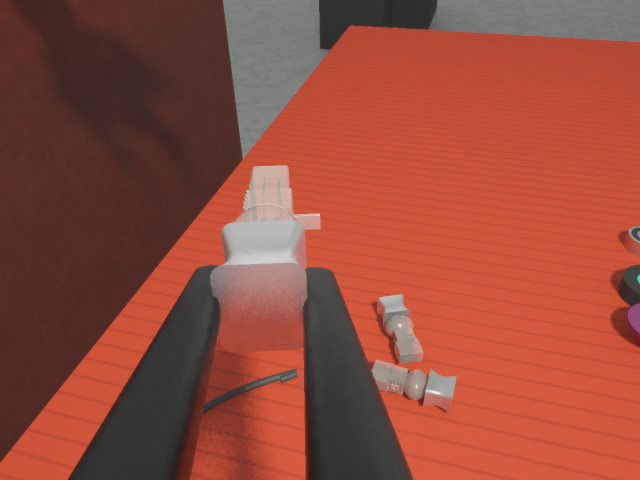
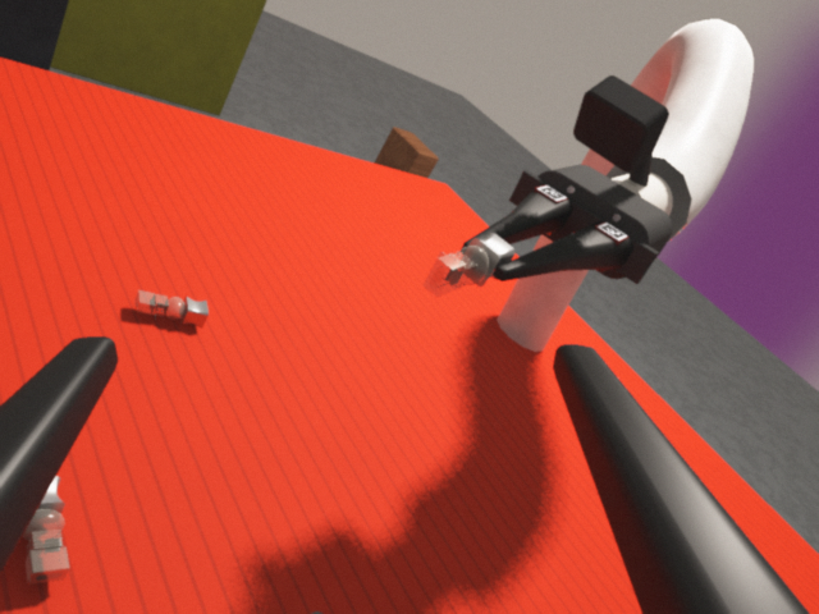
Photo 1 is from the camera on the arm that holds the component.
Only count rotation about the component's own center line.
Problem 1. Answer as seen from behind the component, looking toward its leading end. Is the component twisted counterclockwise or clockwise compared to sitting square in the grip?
Counterclockwise
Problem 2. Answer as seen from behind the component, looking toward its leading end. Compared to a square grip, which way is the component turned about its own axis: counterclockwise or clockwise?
Counterclockwise
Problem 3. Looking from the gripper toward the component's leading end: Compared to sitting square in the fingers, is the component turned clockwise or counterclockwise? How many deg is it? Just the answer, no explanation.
4° counterclockwise
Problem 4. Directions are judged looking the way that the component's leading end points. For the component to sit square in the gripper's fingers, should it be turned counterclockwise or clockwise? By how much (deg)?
4° clockwise
